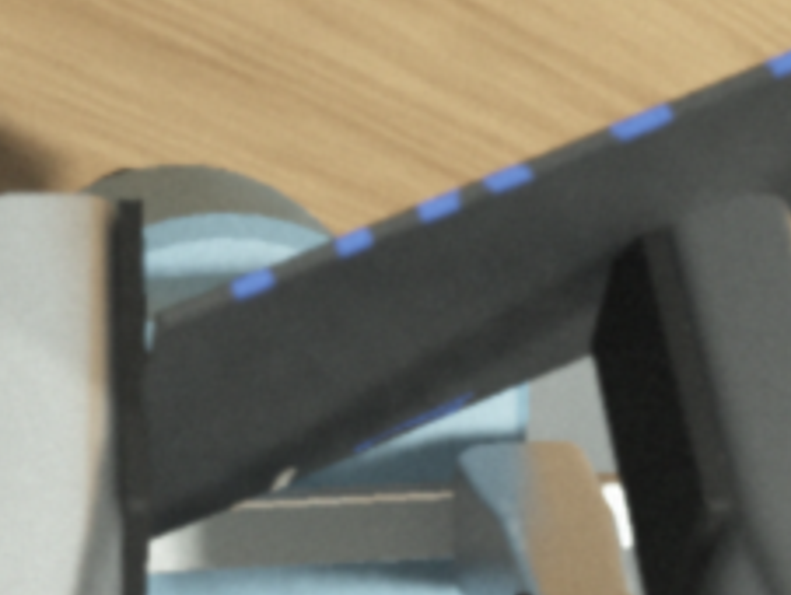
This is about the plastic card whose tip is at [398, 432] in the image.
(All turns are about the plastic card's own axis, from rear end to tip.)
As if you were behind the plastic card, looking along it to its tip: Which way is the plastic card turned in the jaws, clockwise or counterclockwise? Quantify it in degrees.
23° counterclockwise
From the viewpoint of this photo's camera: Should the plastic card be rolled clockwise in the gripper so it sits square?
yes
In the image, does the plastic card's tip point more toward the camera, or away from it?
away
